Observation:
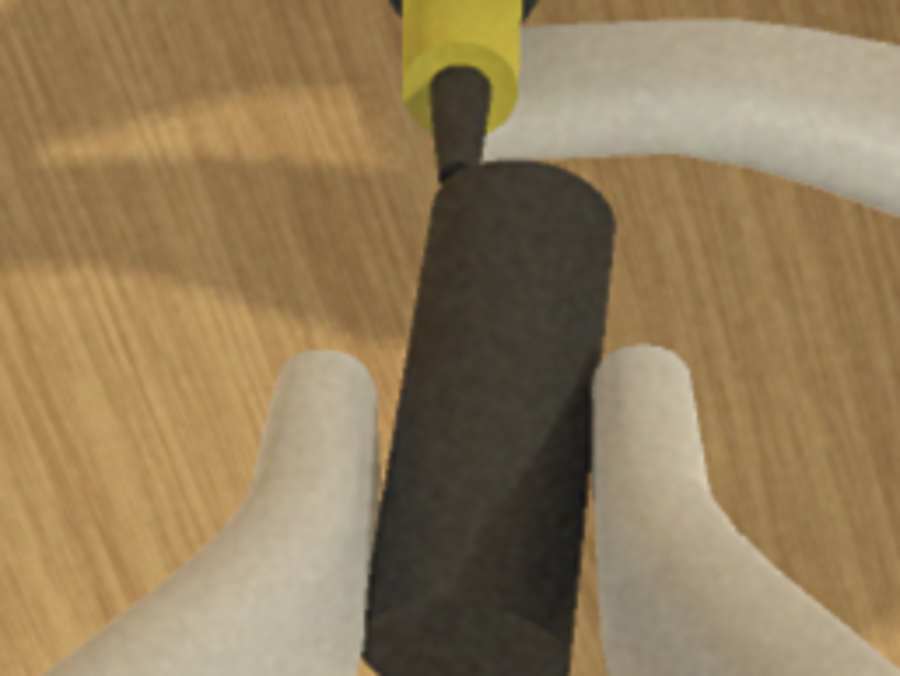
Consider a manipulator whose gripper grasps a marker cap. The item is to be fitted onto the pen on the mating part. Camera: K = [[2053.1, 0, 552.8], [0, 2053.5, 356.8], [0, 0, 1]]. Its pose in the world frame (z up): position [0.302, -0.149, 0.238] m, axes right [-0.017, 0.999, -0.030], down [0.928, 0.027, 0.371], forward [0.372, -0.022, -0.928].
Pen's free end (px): (458, 178)
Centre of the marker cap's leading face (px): (523, 218)
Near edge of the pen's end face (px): (458, 161)
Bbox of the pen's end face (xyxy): [438, 161, 478, 195]
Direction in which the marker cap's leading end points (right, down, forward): [0.10, -0.81, 0.58]
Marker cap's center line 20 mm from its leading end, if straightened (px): (527, 411)
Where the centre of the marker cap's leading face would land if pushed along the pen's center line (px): (523, 203)

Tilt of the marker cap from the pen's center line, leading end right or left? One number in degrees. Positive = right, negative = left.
+7

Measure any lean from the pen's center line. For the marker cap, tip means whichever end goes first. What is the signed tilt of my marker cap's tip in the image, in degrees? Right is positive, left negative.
7°

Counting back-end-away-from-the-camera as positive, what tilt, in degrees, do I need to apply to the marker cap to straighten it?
-14 degrees

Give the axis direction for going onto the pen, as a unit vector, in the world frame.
[-0.32, -0.06, -0.95]

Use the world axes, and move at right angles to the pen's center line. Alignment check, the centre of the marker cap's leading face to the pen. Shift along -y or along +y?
-y

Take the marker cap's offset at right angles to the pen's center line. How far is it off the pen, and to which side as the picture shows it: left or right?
5 mm to the right

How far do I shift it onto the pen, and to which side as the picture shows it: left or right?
5 mm to the left

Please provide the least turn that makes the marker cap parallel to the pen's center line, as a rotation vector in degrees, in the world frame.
[-6, -13, 3]

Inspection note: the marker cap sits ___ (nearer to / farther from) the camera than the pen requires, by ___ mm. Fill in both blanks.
Farther from, 2 mm

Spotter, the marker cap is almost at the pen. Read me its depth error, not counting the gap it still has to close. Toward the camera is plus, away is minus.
-2 mm

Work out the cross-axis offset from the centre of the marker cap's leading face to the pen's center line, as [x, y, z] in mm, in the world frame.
[-2.0, -4.5, 0.9]

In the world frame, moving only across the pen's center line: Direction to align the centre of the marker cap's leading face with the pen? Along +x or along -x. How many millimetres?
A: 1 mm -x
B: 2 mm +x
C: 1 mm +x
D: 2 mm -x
D
